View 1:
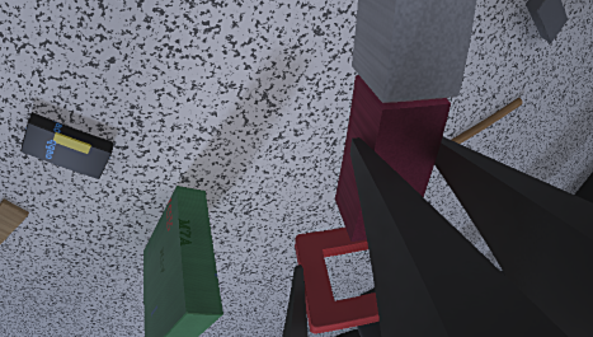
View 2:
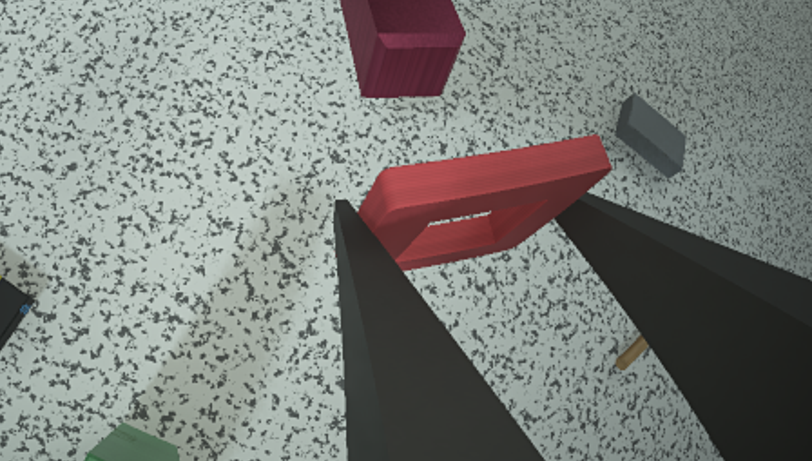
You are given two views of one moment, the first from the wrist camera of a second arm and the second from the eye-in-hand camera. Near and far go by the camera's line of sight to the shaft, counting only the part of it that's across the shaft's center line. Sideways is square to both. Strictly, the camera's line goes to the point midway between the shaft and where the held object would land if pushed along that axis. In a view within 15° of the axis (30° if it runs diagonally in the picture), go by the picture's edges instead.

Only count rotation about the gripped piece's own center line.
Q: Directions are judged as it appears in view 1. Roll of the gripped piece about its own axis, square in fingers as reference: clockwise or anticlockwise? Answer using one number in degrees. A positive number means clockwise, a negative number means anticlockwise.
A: 2
